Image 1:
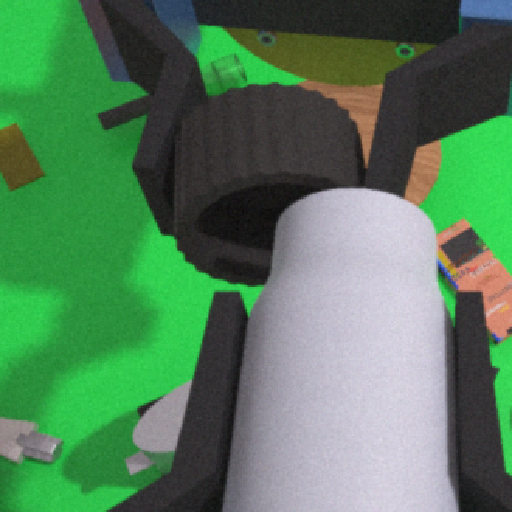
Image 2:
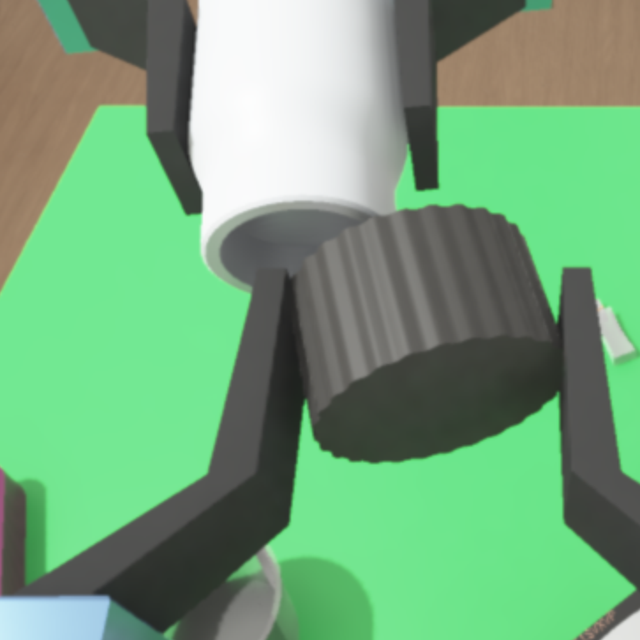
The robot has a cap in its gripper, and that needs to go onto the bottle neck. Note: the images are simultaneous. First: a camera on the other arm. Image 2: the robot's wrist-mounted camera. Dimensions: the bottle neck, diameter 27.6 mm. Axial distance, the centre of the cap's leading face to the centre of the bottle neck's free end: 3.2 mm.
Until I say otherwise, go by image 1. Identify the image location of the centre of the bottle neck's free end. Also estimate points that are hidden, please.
(356, 235)

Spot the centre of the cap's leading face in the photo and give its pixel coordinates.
(276, 234)

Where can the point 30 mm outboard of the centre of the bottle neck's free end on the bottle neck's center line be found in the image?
(363, 107)

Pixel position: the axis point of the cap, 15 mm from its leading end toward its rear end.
(271, 170)

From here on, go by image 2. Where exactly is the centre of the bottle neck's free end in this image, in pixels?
(302, 254)

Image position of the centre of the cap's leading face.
(410, 278)

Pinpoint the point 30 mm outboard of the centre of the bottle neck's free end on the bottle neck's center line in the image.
(303, 457)

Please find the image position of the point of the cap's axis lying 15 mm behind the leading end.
(435, 369)

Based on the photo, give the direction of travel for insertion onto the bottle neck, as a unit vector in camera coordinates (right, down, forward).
[-0.13, -0.81, 0.57]

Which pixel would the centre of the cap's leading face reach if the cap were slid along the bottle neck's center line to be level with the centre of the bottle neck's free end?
(408, 259)

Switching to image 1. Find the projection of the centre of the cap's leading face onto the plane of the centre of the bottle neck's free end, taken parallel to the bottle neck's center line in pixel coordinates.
(274, 249)

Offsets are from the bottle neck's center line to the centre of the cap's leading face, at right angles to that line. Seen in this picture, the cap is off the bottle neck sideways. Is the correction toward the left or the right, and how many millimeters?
Toward the right, 14.0 mm

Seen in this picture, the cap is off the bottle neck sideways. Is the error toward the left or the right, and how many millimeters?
Toward the left, 14.0 mm

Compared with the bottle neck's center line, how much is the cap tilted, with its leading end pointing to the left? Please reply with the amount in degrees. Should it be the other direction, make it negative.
-9.2

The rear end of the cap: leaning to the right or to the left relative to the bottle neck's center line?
left

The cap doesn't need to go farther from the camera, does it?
No, it doesn't.

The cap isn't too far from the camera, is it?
Yes, it is.

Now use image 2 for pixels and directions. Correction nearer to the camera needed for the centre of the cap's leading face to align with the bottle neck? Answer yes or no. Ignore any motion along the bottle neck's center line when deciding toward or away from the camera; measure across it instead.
yes

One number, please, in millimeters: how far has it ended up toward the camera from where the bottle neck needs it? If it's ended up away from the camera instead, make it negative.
-3.0 mm

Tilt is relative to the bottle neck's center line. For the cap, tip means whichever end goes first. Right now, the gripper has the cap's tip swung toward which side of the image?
Left

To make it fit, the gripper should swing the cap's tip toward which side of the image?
Right
